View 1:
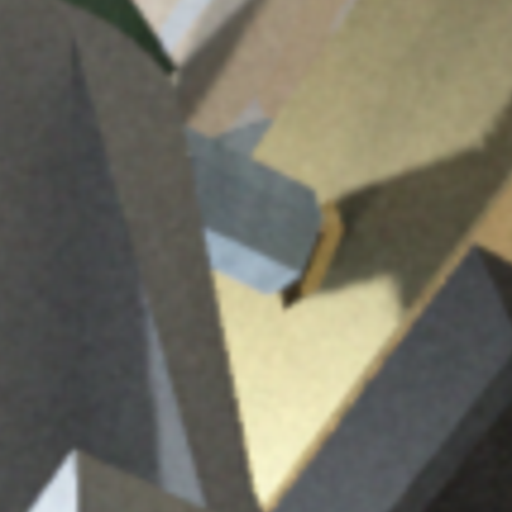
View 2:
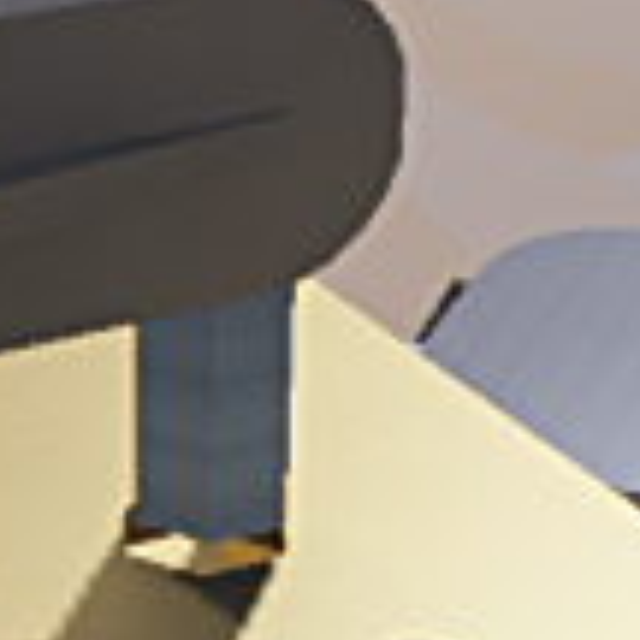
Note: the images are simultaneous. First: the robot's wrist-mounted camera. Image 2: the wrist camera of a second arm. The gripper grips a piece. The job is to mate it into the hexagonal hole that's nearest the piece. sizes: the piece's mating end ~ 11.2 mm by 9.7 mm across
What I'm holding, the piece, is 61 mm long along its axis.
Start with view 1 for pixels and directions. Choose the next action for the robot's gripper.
It's lined up and straight, so push it straight in.
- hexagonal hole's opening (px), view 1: x=308, y=253
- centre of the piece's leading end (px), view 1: x=291, y=242
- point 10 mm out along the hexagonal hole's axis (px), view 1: x=219, y=210
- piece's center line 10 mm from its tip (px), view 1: x=202, y=198
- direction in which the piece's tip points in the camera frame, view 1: [0.87, 0.46, 0.16]
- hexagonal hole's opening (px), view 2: x=204, y=530
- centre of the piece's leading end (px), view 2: x=209, y=503
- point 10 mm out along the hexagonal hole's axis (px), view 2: x=207, y=387
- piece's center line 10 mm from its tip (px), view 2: x=213, y=359
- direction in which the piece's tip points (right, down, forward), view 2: [-0.03, 0.85, 0.53]
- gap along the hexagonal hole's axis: 2.0 mm
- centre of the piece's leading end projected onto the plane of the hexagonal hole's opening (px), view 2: x=209, y=531
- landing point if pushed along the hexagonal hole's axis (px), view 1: x=309, y=250
